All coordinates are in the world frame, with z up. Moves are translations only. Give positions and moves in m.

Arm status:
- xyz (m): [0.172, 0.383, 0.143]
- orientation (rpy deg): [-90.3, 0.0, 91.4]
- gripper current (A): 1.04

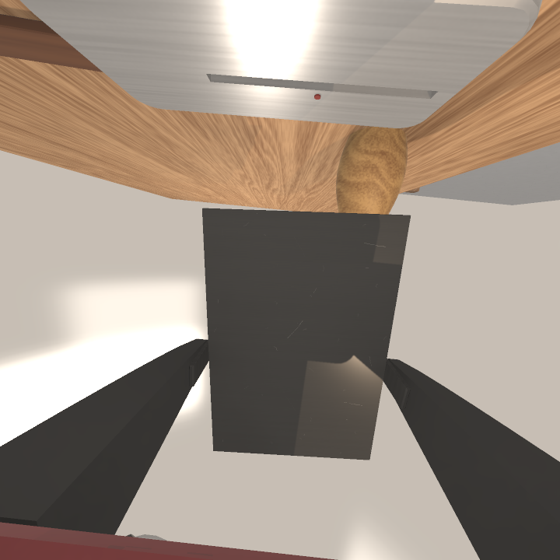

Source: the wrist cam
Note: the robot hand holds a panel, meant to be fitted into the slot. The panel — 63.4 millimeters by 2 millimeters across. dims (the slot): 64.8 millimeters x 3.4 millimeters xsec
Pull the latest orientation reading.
[-90.3, 0.0, 91.4]

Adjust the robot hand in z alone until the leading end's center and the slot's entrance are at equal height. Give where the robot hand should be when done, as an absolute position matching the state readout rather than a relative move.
[0.172, 0.383, 0.108]

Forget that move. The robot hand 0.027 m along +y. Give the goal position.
[0.172, 0.410, 0.143]
